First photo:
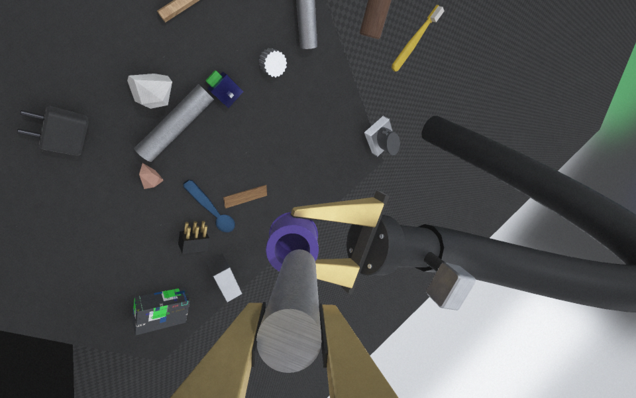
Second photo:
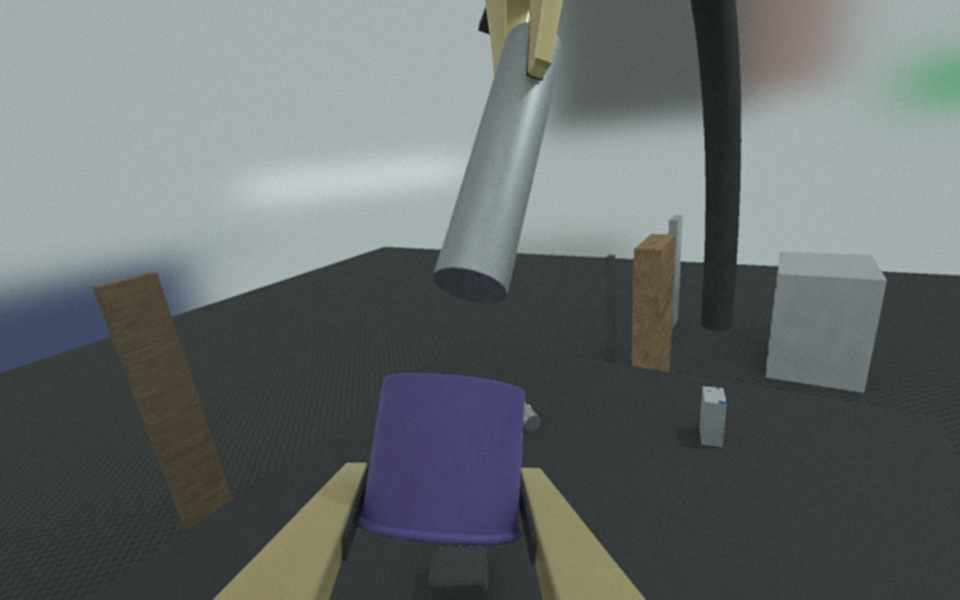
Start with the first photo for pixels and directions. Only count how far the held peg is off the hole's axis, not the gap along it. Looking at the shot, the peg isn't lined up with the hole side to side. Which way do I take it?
Left
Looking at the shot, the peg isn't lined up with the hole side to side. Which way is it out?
Right
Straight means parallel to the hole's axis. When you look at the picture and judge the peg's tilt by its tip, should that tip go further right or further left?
The tip should go further left.
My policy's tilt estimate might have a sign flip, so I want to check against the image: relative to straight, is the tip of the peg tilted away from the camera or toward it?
The tip is tilted away from the camera.
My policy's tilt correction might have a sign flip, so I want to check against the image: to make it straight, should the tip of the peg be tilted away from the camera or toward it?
The tip should be tilted toward the camera.
